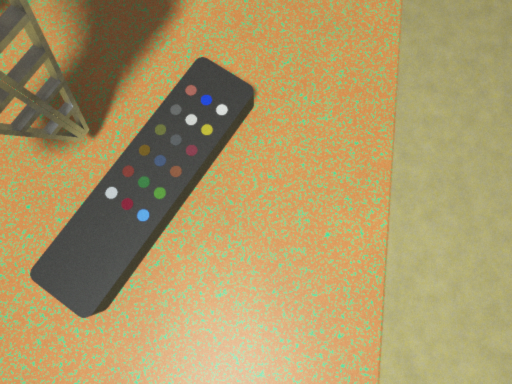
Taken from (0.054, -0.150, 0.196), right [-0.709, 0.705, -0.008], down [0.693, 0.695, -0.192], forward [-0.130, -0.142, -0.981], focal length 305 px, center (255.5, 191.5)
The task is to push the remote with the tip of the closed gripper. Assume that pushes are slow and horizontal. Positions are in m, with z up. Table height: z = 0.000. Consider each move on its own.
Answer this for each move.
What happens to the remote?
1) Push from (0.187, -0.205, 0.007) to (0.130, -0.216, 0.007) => It slides along with almost no turn.
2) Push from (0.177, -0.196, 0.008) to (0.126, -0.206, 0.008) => It slides along with almost no turn.
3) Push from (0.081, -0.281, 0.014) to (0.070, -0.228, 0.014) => It slides along with almost no turn.
